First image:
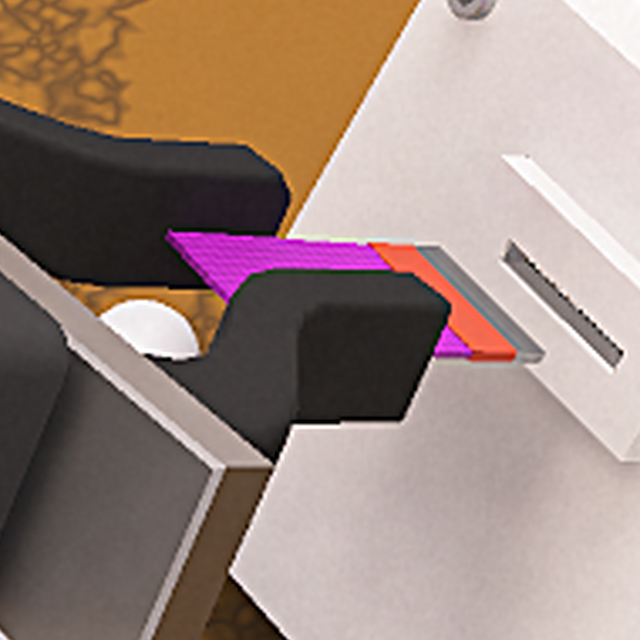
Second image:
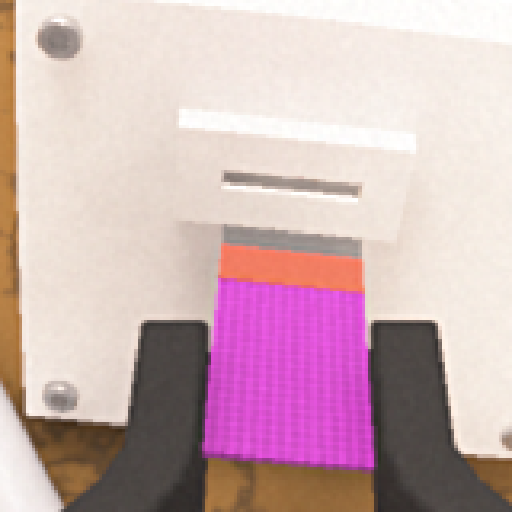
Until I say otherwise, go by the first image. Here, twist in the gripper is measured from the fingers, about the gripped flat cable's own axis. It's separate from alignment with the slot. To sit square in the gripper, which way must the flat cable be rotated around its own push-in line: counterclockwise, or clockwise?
It must be rotated counterclockwise, by 7 degrees.

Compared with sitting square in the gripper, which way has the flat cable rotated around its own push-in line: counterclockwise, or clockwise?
It has rotated clockwise, by 7 degrees.

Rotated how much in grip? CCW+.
-7°
